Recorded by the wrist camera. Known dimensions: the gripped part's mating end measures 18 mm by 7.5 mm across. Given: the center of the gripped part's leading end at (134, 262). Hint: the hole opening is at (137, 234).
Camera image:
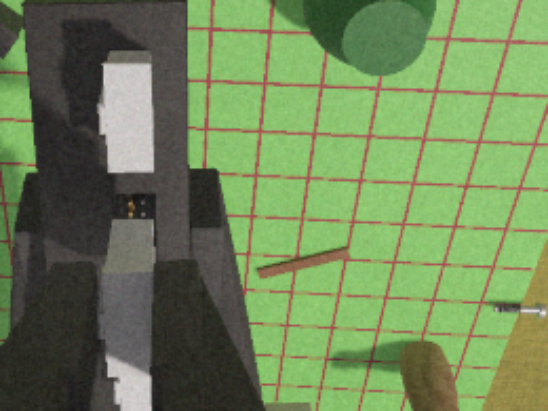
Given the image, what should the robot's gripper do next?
It's lined up and straight, so guide it straight in.
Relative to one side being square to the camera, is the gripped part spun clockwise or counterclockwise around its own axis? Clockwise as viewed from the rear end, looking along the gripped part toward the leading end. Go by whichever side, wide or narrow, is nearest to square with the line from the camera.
Counterclockwise
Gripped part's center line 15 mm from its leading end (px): (131, 304)
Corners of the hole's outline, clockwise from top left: (116, 193), (155, 192), (157, 273), (120, 274)
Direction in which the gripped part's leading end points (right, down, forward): [-0.01, -0.35, 0.94]
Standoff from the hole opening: 11.2 mm
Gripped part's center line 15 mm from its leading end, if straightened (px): (131, 305)
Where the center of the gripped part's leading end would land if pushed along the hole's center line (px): (136, 234)
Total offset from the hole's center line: 0.1 mm
